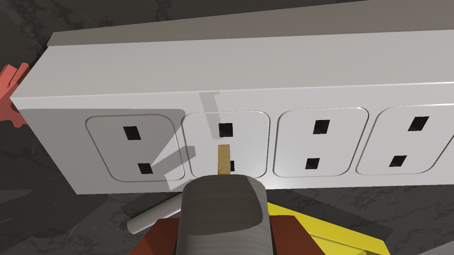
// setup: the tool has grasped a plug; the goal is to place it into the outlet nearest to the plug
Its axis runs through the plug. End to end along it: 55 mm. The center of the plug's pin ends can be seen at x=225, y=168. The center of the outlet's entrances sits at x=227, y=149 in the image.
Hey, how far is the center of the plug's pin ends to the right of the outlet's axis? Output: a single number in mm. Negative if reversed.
-0.6
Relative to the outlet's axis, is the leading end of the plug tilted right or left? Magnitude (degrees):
0 degrees
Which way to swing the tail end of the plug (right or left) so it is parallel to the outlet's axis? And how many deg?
0 degrees
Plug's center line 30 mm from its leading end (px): x=226, y=245
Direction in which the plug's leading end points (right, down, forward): [-0.01, -0.71, 0.71]
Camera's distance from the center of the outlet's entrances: 12.5 cm
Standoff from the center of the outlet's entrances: 9.6 mm
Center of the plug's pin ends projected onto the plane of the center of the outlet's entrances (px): x=225, y=149
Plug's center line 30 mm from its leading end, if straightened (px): x=225, y=245
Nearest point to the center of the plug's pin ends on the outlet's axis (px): x=227, y=168
